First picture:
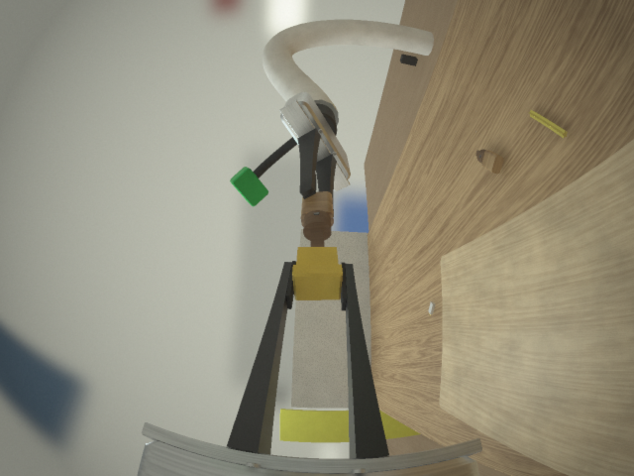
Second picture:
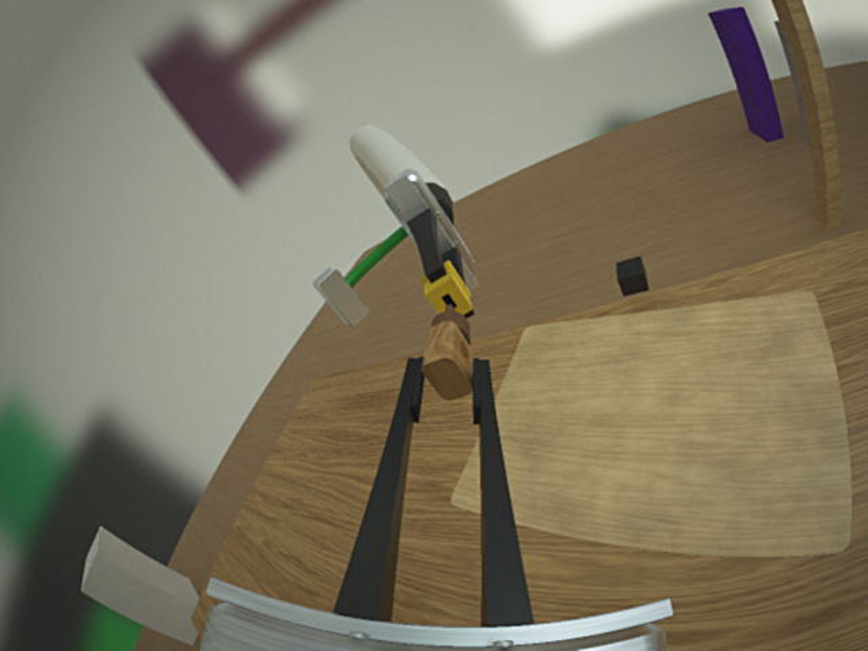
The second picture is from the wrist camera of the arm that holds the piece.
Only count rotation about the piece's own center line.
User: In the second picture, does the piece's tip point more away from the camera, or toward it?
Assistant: Away
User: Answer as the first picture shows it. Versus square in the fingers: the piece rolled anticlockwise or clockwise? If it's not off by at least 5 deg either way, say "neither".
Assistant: Clockwise
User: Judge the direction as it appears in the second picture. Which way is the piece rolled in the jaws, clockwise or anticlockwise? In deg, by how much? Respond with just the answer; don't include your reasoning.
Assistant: 27 deg anticlockwise
